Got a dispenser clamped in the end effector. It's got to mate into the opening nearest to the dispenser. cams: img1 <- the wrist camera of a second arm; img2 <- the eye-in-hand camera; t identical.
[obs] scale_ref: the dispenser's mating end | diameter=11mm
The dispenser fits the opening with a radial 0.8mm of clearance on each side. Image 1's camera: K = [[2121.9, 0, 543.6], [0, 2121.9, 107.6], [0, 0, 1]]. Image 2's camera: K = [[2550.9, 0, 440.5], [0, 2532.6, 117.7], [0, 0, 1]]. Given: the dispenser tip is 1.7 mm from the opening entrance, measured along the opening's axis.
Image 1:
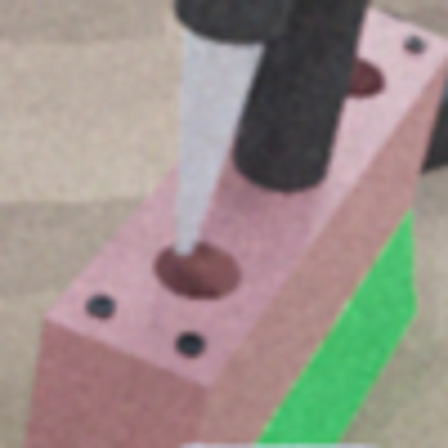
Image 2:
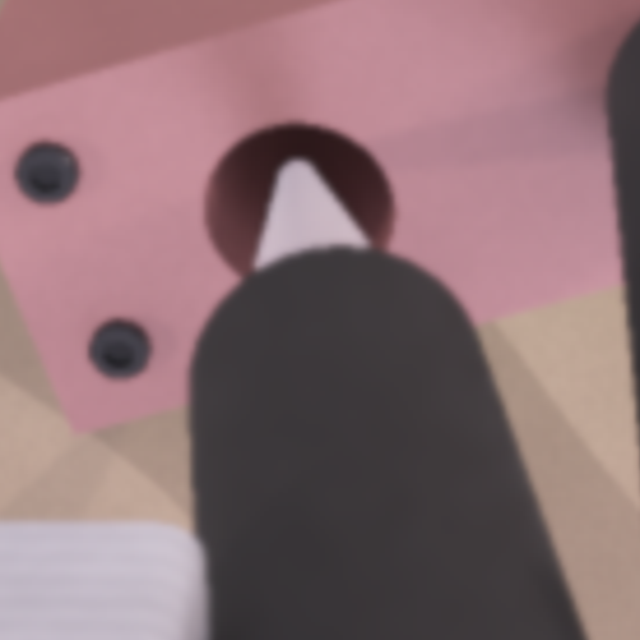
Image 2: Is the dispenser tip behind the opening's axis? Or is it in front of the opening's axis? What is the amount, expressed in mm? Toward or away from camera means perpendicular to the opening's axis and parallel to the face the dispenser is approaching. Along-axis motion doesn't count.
in front, 3 mm
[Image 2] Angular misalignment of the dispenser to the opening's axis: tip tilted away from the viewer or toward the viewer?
away
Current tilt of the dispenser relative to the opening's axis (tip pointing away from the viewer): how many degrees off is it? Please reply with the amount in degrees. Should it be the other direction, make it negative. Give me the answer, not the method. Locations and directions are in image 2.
+8
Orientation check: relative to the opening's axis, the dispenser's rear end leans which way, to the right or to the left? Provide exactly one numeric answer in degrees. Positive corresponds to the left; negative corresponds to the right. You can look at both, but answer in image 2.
-6
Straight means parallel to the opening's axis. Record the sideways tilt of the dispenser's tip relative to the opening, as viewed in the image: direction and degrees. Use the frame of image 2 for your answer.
Left, 6°
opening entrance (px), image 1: [197, 270]
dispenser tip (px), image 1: [183, 250]
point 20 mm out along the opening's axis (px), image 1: [220, 160]
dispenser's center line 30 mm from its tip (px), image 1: [219, 61]
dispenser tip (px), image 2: [297, 177]
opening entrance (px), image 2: [299, 211]
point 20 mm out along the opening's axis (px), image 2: [273, 350]
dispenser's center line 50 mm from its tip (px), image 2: [359, 494]
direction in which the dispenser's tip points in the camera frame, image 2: [-0.11, -0.27, 0.96]
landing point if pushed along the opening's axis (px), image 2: [299, 167]
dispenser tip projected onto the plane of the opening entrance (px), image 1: [181, 258]
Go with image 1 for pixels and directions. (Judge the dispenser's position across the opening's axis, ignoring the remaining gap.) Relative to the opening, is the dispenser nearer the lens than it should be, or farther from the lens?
Farther
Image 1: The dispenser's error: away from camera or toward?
Away from the camera.
